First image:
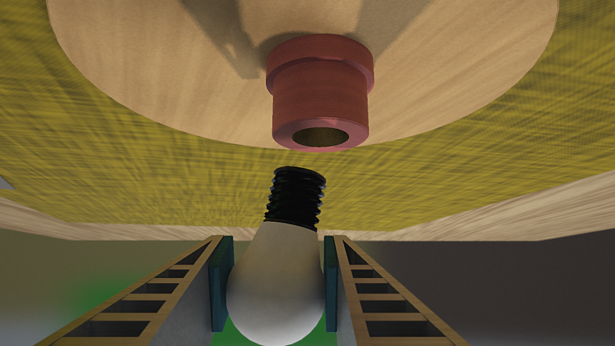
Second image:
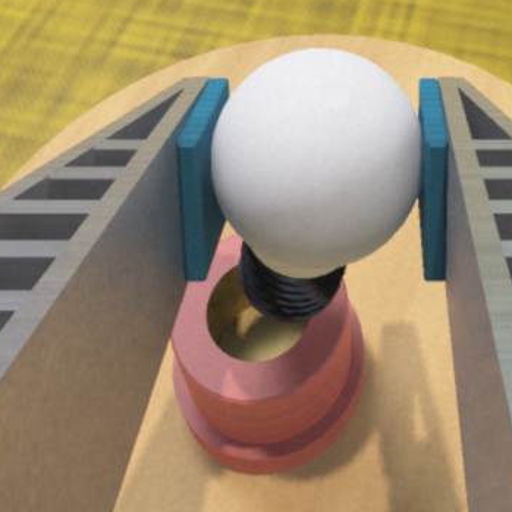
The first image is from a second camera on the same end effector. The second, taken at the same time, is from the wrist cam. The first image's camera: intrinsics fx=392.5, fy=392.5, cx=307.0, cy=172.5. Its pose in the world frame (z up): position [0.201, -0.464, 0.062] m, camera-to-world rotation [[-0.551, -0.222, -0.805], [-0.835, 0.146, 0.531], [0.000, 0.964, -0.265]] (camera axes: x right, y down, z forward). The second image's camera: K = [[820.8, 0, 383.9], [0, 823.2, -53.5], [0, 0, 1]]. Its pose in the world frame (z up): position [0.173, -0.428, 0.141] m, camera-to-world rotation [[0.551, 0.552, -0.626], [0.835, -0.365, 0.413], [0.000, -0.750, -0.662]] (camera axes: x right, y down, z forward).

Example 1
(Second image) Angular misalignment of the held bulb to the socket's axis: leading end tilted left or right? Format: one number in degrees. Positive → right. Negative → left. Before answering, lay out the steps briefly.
Leading end at [290, 272]
30 mm back along its center line: [320, 150]
If it were straight, that would be at [269, 138]
The difference has a component of 47.0 px right
At about 9.26 px/mm, that's 47.0 / 9.26 = 5.1 mm
Its rear end leans asin(5.1 / 30) = 10° that way, so its leading end points left
Answer: -10

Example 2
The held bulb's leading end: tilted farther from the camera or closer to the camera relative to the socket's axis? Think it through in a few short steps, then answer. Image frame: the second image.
Leading end at [290, 272]
30 mm back along its center line: [320, 150]
If it were straight, that would be at [269, 138]
The difference has a component of 20.7 px closer to the camera
At about 7.64 px/mm, that's 20.7 / 7.64 = 2.7 mm
Its rear end leans asin(2.7 / 30) = 5° that way, so its leading end points farther from the camera
Answer: farther
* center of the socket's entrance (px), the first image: [320, 137]
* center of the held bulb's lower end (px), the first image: [300, 175]
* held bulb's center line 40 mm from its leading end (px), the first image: [266, 342]
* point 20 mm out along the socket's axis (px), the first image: [321, 213]
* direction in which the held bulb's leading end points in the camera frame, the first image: [0.19, -0.94, 0.30]
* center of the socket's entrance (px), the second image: [259, 307]
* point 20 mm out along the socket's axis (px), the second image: [243, 233]
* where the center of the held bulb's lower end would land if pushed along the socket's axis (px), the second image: [295, 307]
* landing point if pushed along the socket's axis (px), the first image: [300, 137]
